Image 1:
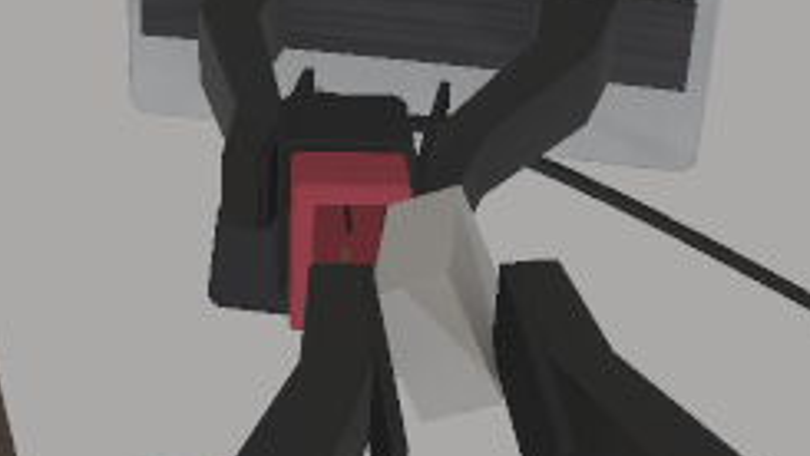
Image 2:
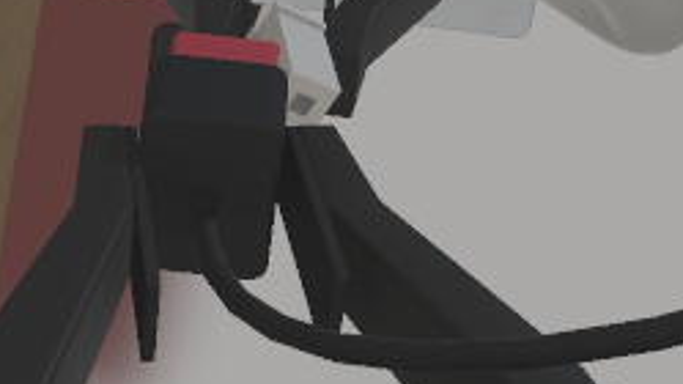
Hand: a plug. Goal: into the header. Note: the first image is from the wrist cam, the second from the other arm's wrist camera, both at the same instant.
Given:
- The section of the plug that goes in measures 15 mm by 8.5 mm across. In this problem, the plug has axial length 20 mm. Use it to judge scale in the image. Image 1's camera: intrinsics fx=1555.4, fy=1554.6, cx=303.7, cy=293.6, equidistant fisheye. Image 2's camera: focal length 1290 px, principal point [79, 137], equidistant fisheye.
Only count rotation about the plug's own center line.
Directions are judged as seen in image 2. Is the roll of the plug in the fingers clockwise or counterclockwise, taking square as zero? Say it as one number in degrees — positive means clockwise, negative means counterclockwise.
25

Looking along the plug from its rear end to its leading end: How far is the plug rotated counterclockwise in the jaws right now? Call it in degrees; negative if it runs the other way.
25

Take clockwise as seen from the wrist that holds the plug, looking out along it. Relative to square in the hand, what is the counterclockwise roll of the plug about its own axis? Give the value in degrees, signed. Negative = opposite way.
25
